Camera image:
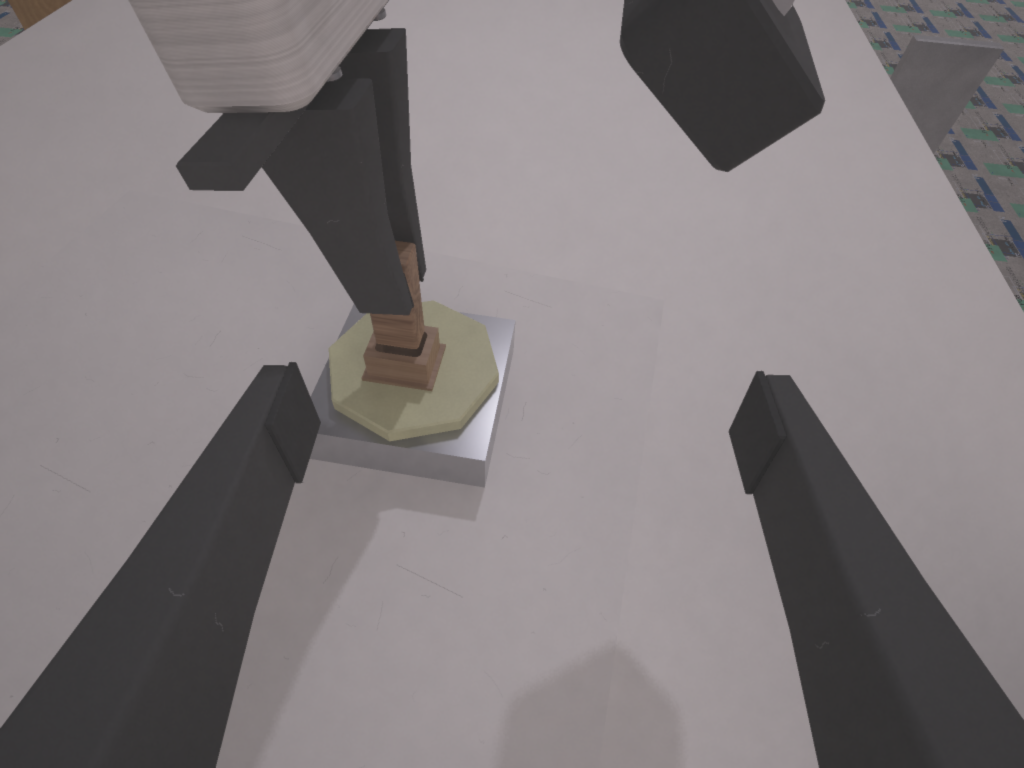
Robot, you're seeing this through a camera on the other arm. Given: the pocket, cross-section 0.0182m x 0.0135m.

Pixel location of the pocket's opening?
(401, 341)
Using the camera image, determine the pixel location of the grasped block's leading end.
(400, 336)
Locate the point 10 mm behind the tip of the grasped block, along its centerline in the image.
(397, 317)
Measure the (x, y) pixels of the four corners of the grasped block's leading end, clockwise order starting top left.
(385, 323), (423, 328), (416, 349), (376, 343)
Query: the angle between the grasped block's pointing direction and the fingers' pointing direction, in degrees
8
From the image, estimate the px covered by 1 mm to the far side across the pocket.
1.9
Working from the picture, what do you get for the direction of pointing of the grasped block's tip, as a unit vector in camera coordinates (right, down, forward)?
[-0.04, 0.61, 0.79]
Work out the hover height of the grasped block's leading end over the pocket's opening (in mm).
3
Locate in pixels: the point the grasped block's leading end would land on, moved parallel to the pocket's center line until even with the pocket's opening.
(401, 341)
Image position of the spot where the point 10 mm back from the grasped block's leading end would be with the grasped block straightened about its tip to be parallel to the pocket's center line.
(397, 317)
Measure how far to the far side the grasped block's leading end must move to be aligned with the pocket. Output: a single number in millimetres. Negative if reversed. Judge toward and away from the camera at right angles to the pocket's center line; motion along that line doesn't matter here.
0
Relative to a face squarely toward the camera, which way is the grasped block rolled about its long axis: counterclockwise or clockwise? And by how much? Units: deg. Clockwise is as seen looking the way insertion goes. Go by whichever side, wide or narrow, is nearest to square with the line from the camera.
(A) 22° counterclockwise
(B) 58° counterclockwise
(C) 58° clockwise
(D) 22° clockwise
D
